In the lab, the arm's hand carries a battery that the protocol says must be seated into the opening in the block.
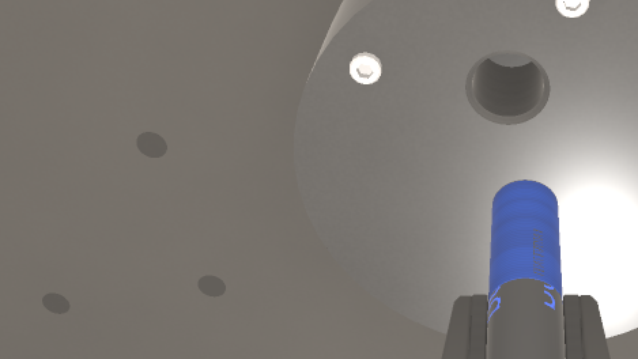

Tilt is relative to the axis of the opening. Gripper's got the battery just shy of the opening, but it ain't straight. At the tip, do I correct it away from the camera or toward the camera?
Away
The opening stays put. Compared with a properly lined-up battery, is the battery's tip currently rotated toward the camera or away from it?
The tip is rotated 2° toward the camera.
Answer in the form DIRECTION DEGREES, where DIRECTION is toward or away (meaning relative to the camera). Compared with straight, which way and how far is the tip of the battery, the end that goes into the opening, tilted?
toward 2
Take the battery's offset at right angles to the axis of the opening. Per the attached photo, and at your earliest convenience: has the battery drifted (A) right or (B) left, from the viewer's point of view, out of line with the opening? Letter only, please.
A
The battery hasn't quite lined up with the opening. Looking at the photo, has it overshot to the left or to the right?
It has overshot to the right.
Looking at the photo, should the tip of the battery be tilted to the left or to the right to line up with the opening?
To the right.
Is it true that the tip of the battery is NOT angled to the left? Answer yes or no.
no
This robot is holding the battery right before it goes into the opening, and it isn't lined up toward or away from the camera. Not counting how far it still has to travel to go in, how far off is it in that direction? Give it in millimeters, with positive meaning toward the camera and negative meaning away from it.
-7.6 mm
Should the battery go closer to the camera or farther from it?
Closer
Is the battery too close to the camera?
No.
